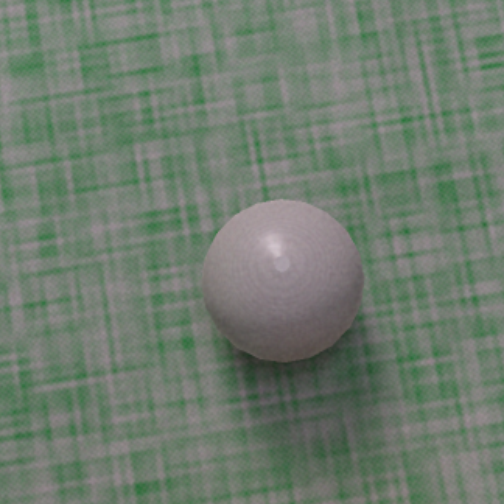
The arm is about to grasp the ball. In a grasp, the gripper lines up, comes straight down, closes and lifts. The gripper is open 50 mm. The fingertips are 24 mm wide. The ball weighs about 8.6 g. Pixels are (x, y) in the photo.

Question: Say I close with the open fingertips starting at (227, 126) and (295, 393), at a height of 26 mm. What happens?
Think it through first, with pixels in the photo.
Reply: Way in: clear.
The fingers overlap it by 5 mm from their tips.
They meet a corner or a slope.
That's too steep for friction to hold.
Answer: It slips out of the fingers as they lift.
